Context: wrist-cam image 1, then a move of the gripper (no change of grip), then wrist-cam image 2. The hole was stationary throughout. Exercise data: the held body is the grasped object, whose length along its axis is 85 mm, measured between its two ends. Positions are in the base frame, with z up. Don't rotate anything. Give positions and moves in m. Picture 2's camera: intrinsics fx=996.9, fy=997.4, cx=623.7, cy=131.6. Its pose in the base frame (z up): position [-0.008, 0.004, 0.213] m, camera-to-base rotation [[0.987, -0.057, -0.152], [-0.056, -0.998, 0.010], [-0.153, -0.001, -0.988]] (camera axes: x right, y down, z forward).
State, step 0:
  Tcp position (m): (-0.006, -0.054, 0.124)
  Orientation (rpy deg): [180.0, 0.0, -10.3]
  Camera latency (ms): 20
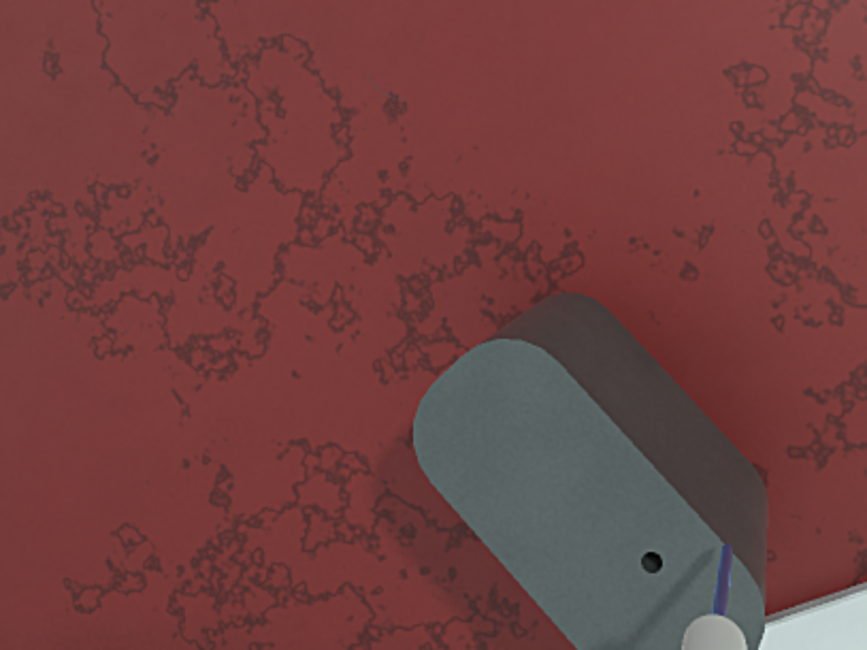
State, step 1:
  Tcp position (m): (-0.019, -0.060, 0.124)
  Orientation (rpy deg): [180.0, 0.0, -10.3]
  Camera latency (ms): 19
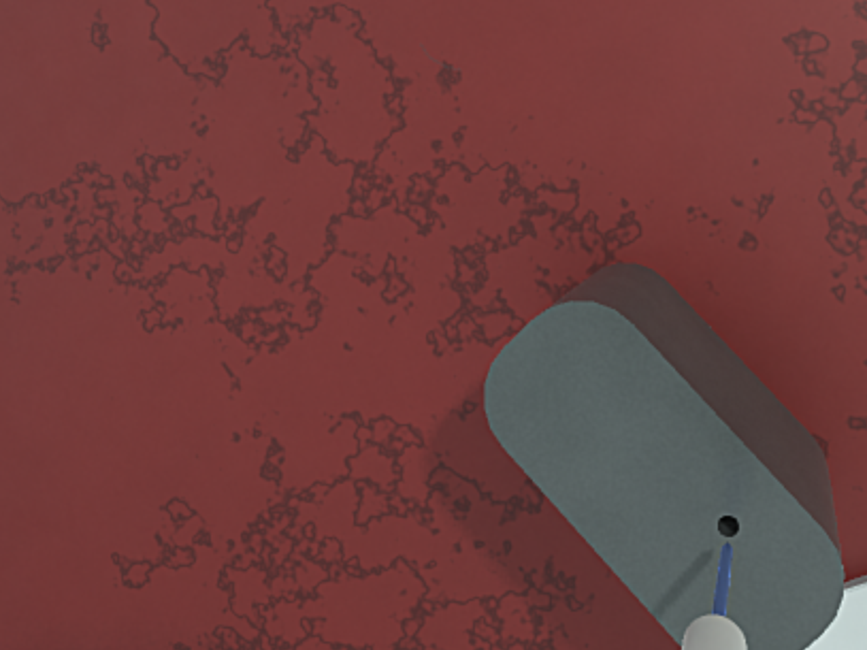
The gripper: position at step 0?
(-0.006, -0.054, 0.124)
